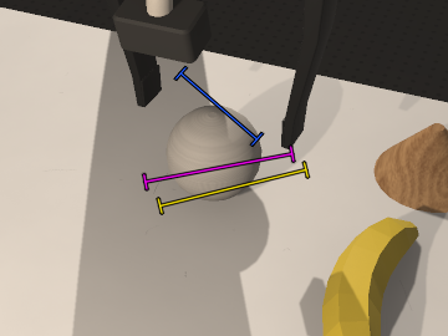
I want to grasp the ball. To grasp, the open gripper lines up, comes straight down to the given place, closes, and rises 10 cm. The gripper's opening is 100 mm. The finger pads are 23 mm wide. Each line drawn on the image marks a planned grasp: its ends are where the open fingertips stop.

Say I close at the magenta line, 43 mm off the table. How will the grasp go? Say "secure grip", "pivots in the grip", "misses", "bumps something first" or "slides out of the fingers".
slides out of the fingers
